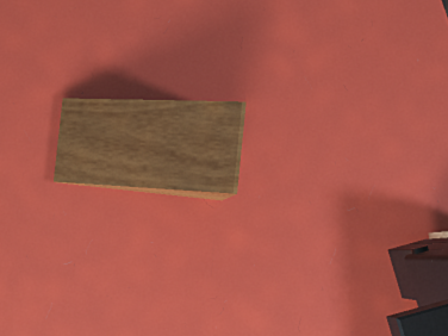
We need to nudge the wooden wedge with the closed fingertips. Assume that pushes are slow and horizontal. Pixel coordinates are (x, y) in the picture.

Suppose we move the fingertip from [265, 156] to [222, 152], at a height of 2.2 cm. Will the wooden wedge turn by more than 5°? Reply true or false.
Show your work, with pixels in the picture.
In the picture, it goes mostly left.
The center of mass is at [169, 148].
The push's line passes through the center of mass.
Pushing left, through the center of mass, slides it with almost no turn.
Answer: false
